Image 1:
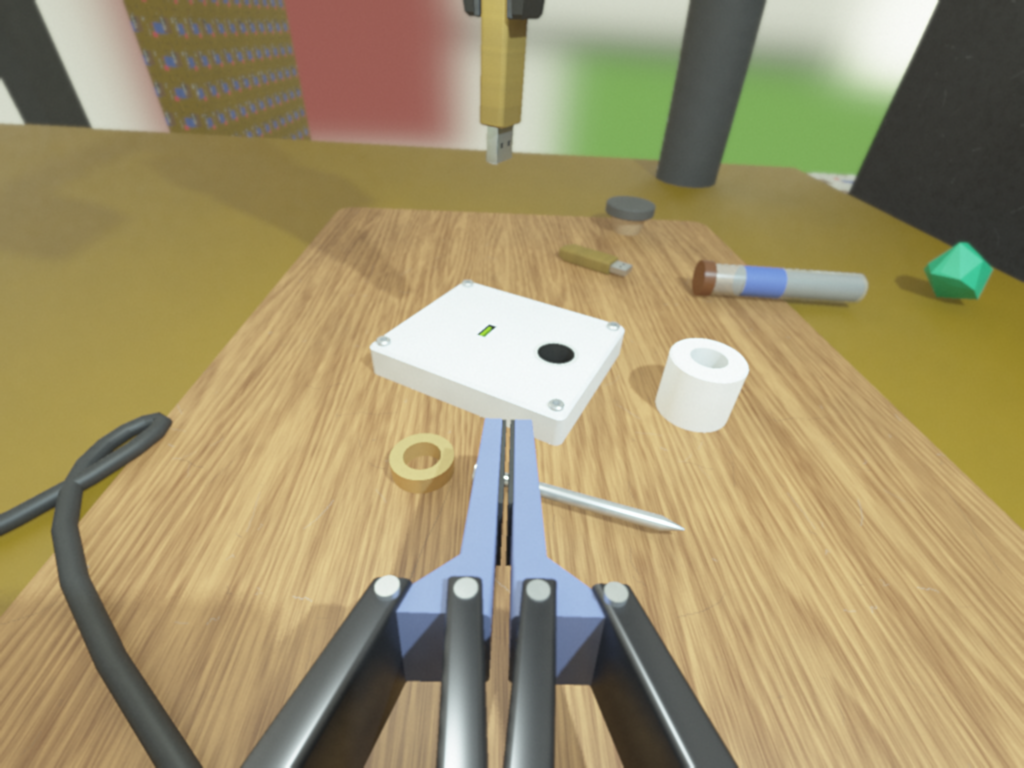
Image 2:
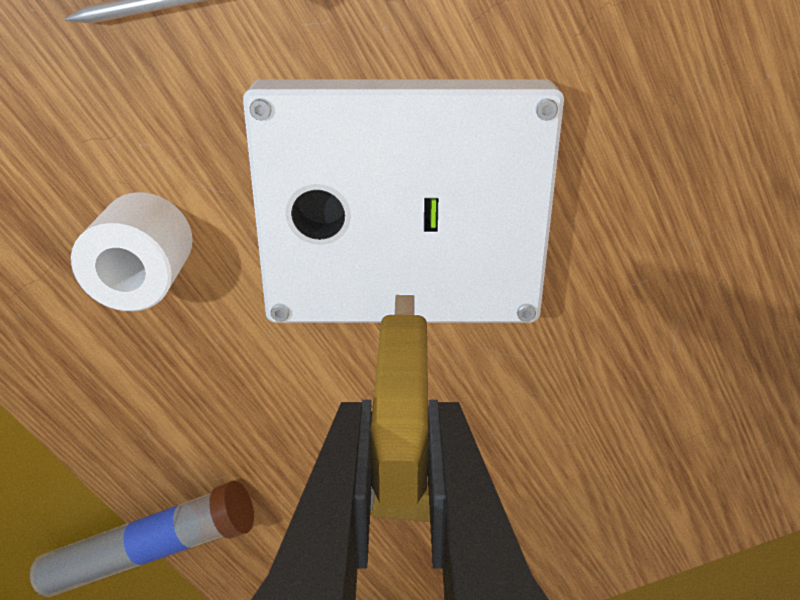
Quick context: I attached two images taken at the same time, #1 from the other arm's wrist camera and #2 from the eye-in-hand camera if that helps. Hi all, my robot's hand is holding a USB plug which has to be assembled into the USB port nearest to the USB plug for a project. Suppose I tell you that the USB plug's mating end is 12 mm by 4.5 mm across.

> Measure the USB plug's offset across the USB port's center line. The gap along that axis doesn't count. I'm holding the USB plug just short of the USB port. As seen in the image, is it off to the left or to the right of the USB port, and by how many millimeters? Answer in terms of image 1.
To the right, 4 mm

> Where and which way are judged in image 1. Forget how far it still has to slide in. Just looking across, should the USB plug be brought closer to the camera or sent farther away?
farther away

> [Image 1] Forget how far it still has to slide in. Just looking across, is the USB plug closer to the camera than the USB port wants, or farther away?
closer
